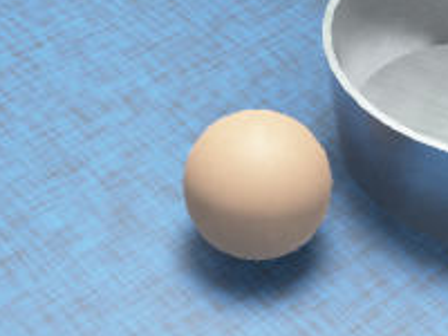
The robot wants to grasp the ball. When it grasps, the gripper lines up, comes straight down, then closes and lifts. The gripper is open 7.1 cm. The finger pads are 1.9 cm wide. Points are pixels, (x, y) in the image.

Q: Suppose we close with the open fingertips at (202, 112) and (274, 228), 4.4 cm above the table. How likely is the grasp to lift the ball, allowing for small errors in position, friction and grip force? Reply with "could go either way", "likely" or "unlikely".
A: could go either way
